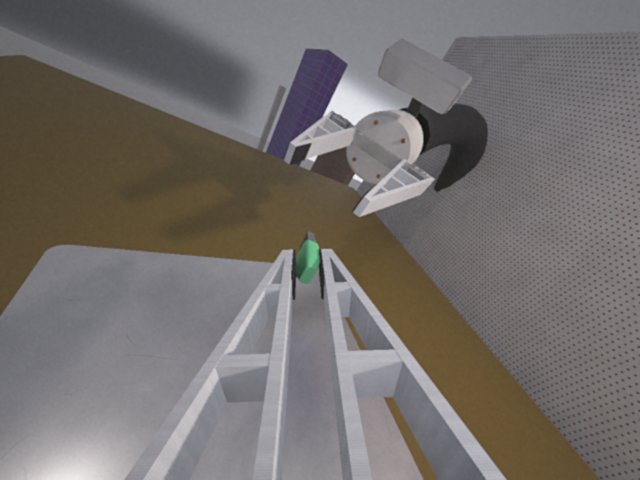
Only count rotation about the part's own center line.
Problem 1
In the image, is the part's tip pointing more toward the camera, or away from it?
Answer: Away
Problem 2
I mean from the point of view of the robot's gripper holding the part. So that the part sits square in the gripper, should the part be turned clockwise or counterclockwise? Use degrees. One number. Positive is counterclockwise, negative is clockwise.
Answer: 28
